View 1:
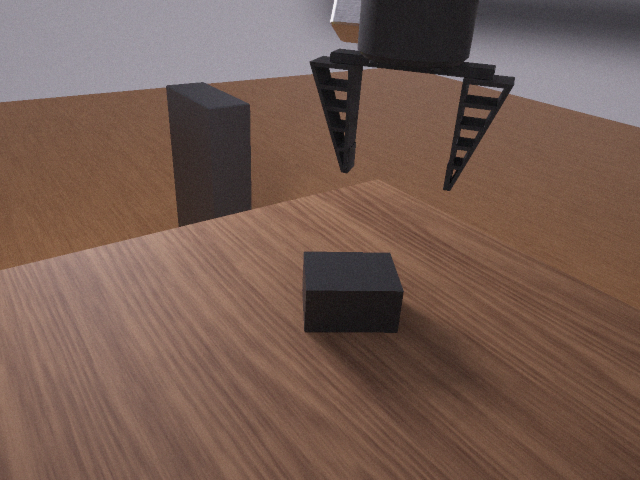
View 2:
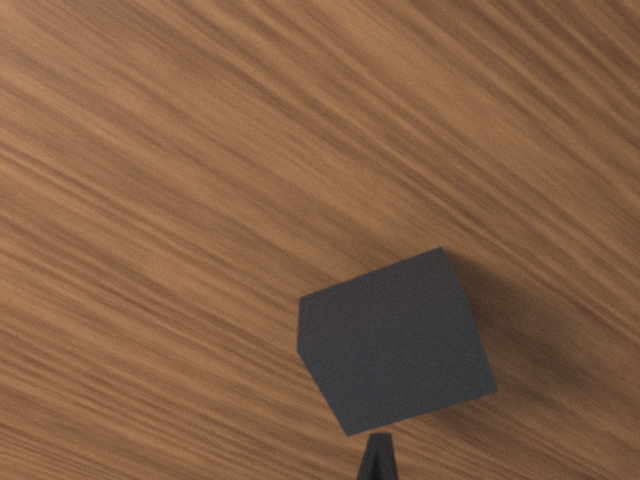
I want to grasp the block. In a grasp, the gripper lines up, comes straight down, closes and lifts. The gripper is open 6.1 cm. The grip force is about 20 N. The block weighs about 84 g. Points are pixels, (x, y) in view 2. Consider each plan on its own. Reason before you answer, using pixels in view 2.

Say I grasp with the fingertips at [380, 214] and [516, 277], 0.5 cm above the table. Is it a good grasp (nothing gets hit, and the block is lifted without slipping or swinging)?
Way in: clear.
The fingers overlap it by 2.8 cm from their tips.
They meet a corner or a slope.
That's too steep for friction to hold.
Answer: No.

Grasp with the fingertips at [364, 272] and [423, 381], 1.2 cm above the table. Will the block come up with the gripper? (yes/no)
Way in: clear.
The fingers overlap it by 2.1 cm from their tips.
Width at the pads: 4.8 cm
Once gripped, the pads press on it head-on.
Weight: about 84 g
Center of mass: [393, 342], 0.2 cm horizontally from the middle of where it's gripped
The pads can hold that.
Answer: yes
